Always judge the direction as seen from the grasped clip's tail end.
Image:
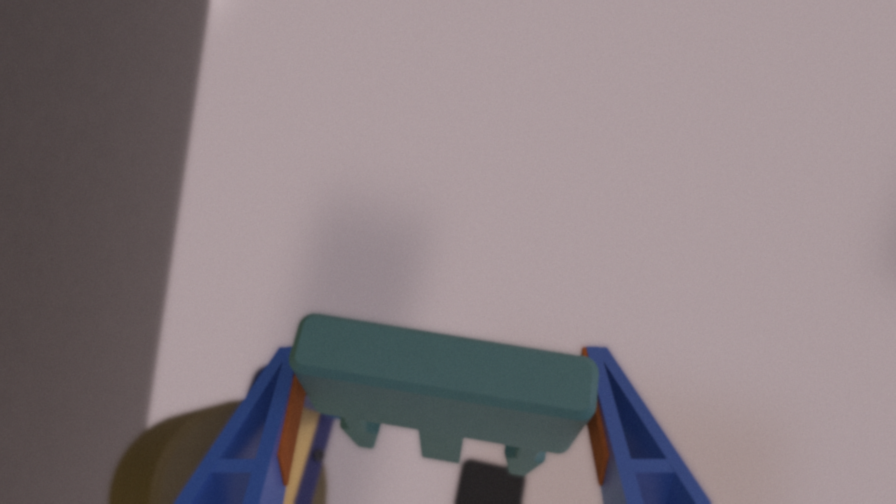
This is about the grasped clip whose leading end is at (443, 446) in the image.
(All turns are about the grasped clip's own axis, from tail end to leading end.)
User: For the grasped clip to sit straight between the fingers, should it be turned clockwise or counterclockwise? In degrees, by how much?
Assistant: 9.7 deg counterclockwise
